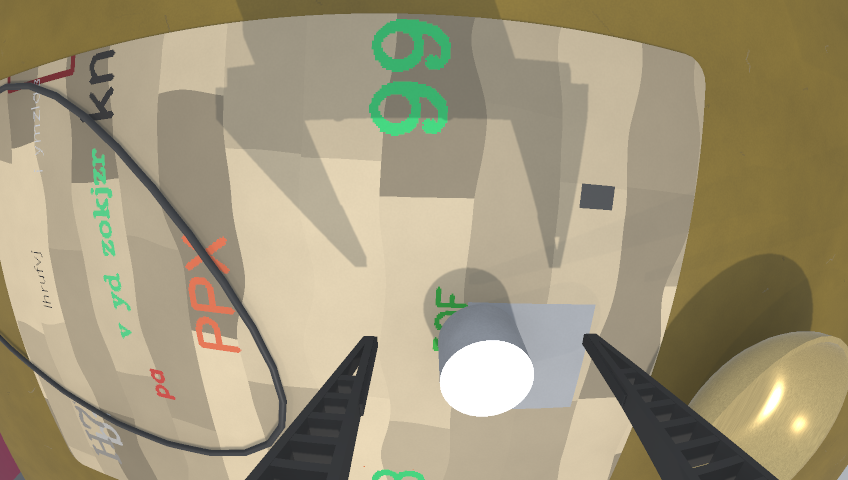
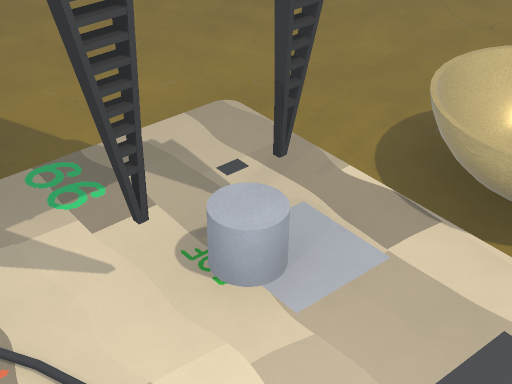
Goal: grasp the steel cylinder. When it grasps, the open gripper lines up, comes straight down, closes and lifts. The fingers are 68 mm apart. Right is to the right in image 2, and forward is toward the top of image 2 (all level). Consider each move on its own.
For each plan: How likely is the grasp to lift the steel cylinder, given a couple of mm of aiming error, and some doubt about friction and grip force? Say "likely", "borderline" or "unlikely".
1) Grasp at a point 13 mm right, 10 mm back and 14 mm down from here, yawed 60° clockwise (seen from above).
likely
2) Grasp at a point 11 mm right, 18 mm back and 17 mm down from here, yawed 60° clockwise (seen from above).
borderline
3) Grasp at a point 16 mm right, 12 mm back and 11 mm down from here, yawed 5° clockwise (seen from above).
likely
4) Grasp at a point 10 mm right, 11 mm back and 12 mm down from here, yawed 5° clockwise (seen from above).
likely
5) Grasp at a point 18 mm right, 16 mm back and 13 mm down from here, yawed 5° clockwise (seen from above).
likely
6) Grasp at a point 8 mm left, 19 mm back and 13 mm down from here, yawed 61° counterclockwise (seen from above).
unlikely
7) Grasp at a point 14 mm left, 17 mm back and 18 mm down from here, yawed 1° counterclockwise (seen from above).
unlikely
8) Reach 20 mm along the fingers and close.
unlikely
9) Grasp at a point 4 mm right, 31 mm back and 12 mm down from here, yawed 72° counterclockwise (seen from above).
unlikely
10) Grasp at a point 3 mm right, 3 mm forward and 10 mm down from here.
unlikely
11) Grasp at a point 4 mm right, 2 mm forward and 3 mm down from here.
unlikely
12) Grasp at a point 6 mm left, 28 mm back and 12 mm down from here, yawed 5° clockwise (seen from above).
unlikely
